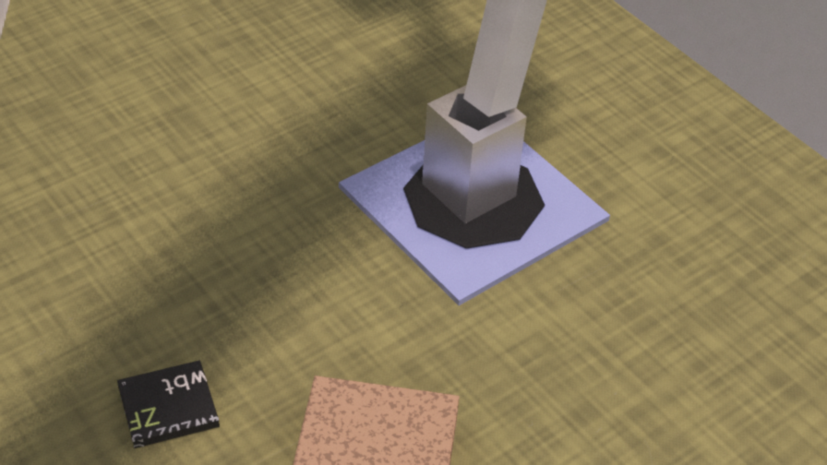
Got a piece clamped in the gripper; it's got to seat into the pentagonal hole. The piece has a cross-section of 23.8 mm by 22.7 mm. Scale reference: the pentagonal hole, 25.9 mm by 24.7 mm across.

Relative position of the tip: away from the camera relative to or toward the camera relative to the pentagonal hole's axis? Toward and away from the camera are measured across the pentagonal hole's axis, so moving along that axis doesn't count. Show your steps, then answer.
Tip at (490, 96), pentagonal hole at (476, 110)
Gap along the axis ≈ 5.0 mm
Pushed straight in, it lands at (489, 105)
Its miss has a component of 6.4 px away from the camera
Scale that way ≈ 1.48 px/mm
Offset = 6.4 / 1.48 = 4.3 mm
Answer: away
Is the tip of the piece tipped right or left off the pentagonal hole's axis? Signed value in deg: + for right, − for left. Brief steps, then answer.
Tip at (490, 96)
50 mm back along its center line: (512, 13)
If it were straight, that would be at (500, 5)
The difference has a component of 12.7 px right
At about 2.41 px/mm, that's 12.7 / 2.41 = 5.3 mm
Its tail end leans asin(5.3 / 50) = 6° that way, so its tip points left
Answer: -6
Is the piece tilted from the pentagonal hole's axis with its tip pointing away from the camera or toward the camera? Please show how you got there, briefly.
Tip at (490, 96)
50 mm back along its center line: (512, 13)
If it were straight, that would be at (500, 5)
The difference has a component of 6.0 px toward the camera
At about 1.46 px/mm, that's 6.0 / 1.46 = 4.1 mm
Its tail end leans asin(4.1 / 50) = 5° that way, so its tip points away from the camera
Answer: away
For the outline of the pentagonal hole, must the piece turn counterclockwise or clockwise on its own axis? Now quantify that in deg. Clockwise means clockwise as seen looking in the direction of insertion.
7° counterclockwise
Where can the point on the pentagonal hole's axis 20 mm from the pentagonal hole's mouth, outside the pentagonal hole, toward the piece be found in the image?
(480, 75)
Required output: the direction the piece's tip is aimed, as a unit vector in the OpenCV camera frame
[-0.14, 0.62, 0.78]
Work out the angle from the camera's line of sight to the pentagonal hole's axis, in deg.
49
